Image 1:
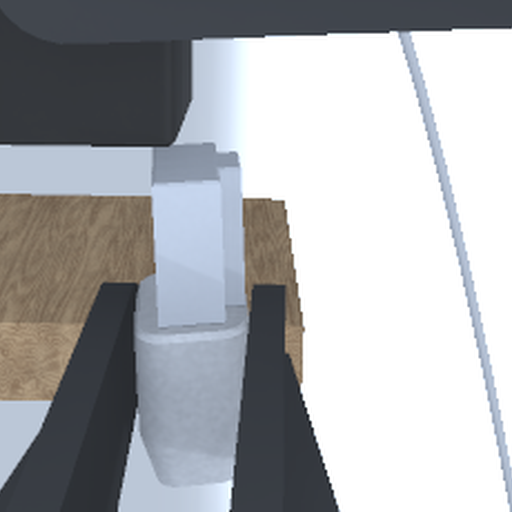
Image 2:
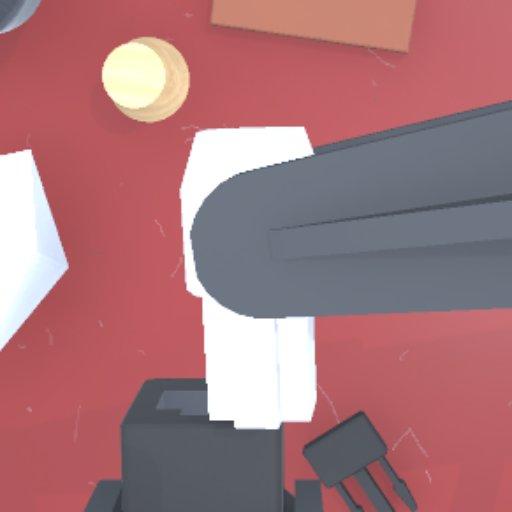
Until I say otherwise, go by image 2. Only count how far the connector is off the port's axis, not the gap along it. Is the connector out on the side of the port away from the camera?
No
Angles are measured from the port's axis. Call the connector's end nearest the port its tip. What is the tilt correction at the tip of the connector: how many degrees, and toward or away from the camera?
2° toward the camera
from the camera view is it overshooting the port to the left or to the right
to the right
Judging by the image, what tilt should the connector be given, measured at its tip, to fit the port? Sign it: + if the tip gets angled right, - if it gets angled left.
-2°
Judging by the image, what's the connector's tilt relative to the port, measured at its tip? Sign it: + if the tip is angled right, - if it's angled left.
2°
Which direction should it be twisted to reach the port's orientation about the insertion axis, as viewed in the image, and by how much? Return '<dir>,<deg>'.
counterclockwise,7
